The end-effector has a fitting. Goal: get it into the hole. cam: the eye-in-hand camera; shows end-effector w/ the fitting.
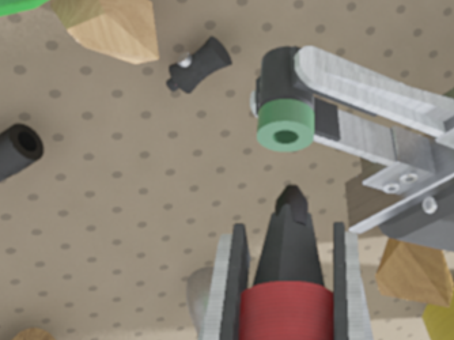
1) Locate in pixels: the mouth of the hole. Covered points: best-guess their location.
(285, 137)

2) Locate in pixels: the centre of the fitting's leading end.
(292, 187)

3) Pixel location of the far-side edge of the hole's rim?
(285, 144)

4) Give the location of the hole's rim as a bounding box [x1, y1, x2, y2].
[272, 129, 298, 144]

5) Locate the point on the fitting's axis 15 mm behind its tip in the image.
(289, 266)

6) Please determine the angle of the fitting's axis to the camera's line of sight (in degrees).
61

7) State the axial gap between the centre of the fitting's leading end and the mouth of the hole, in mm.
22.6

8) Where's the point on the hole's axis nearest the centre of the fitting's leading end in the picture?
(283, 228)

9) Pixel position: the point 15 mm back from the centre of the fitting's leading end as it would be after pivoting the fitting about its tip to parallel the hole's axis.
(291, 268)

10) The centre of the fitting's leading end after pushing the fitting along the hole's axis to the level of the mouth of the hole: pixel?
(293, 90)

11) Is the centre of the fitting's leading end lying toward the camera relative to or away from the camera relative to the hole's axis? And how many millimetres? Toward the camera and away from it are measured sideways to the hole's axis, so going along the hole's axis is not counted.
18.8 mm toward

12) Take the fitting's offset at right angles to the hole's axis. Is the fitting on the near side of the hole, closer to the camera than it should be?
Yes

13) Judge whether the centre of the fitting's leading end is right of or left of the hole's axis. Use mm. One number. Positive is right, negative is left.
1.6

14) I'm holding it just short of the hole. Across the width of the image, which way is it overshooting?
To the right.

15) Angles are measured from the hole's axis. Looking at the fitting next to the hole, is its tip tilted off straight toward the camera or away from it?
Its tip is tilted off away from the camera.

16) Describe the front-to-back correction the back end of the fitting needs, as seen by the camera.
Leaning away from the camera

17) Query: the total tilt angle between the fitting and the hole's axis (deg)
3
